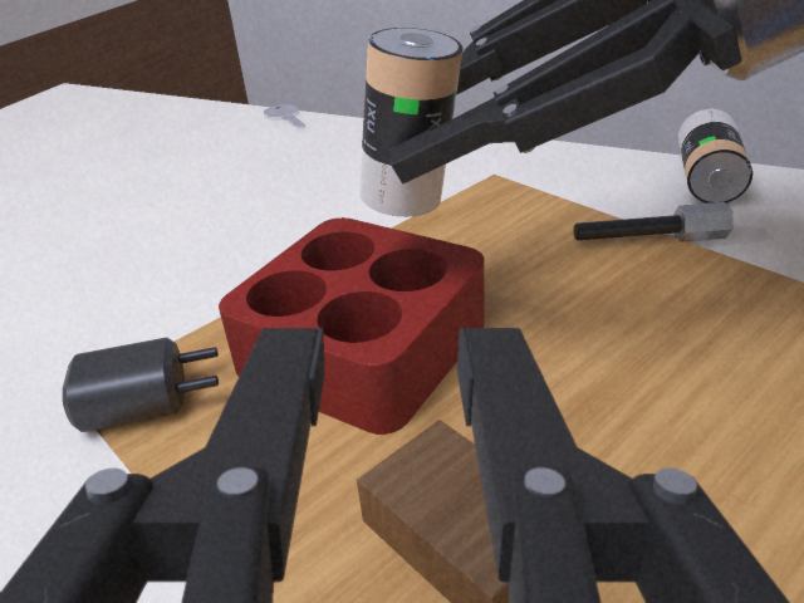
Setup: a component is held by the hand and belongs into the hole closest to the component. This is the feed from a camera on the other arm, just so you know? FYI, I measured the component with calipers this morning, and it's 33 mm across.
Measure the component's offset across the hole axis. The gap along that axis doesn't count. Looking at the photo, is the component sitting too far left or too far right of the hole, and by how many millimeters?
Too far left, 1 mm
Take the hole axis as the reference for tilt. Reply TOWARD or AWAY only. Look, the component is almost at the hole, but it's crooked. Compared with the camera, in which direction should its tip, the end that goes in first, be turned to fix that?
TOWARD
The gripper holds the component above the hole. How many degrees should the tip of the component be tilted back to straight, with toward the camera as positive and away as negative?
+3°
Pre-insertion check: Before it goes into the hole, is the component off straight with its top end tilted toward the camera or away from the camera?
Its top end is tilted 3° toward the camera.
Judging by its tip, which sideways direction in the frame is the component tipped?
Left
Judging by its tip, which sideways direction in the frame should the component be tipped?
Right
